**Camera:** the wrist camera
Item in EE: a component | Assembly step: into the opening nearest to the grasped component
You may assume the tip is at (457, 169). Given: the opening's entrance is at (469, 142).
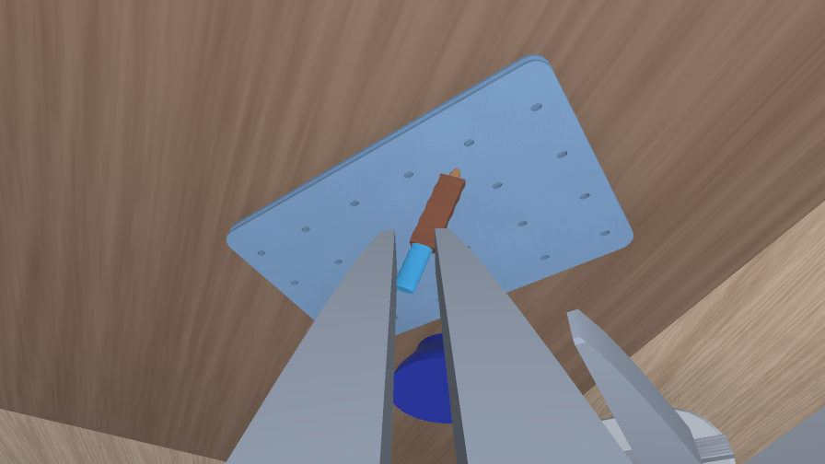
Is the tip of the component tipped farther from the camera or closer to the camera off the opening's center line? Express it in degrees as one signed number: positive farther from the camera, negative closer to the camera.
-16
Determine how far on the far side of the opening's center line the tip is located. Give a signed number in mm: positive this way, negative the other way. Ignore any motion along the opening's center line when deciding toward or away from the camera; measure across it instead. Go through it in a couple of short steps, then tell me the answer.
Tip at (457, 169), opening at (469, 142)
Gap along the axis ≈ 21.5 mm
Pushed straight in, it lands at (456, 137)
Its miss has a component of 5.9 px closer to the camera
Scale that way ≈ 2.34 px/mm
Offset = 5.9 / 2.34 = 2.5 mm
=> -2.5
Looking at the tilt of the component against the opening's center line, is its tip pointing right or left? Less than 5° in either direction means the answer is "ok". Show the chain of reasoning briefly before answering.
Tip at (457, 169)
30 mm back along its center line: (425, 239)
If it were straight, that would be at (459, 224)
The difference has a component of 35.5 px left
At about 3.28 px/mm, that's 35.5 / 3.28 = 10.8 mm
Its rear end leans asin(10.8 / 30) = 21° that way, so its tip points right
=> right
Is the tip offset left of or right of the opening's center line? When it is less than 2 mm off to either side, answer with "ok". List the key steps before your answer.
Tip at (457, 169), opening at (469, 142)
Gap along the axis ≈ 21.5 mm
Pushed straight in, it lands at (456, 137)
Its miss has a component of 12.2 px left
Scale that way ≈ 2.68 px/mm
Offset = 12.2 / 2.68 = 4.6 mm
=> left
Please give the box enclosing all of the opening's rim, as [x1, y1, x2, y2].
[464, 139, 474, 146]
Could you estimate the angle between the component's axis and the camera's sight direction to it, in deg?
53
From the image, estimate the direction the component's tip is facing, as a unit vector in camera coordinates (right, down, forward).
[0.37, -0.79, 0.48]
